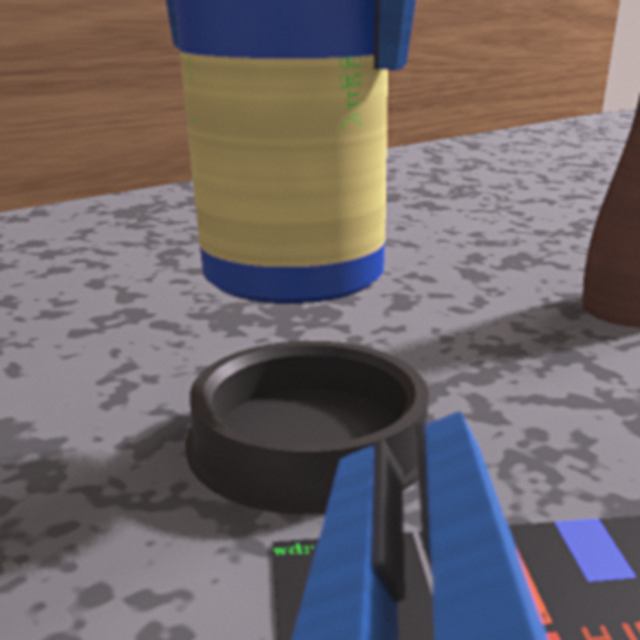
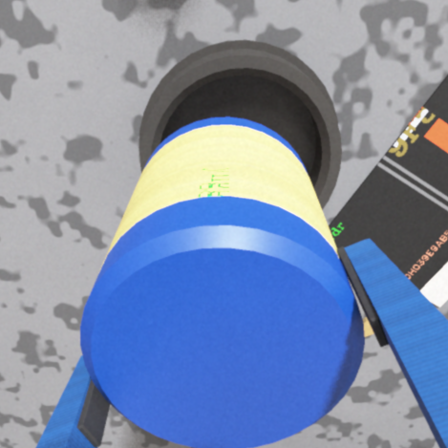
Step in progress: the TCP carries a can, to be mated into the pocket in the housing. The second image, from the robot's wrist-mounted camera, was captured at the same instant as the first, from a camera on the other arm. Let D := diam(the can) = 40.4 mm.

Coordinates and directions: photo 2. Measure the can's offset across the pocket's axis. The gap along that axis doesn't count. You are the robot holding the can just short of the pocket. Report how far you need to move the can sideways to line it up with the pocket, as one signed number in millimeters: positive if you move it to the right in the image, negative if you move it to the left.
+5 mm

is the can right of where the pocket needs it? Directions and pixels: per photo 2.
no

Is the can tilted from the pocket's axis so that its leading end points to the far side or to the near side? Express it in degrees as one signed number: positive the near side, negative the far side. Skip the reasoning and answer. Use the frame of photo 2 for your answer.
0

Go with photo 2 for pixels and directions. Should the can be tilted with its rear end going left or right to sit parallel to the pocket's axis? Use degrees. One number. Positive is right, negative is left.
1
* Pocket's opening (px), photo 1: (310, 388)
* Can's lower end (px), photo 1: (294, 275)
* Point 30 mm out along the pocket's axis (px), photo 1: (309, 267)
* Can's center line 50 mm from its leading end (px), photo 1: (283, 27)
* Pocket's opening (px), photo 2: (240, 165)
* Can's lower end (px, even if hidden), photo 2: (223, 202)
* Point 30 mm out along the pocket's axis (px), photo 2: (245, 206)
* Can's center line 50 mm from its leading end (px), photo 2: (221, 330)
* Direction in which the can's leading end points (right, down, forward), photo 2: [0.04, -0.54, 0.84]
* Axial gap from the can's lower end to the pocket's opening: 27 mm
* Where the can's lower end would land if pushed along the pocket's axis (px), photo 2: (222, 166)
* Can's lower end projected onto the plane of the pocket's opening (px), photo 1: (296, 381)

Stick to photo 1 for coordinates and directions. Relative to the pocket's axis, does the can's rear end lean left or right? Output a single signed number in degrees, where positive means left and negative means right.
1

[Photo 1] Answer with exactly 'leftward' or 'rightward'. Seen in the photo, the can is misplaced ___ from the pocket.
leftward

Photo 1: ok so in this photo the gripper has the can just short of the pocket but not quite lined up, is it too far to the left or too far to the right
too far to the left
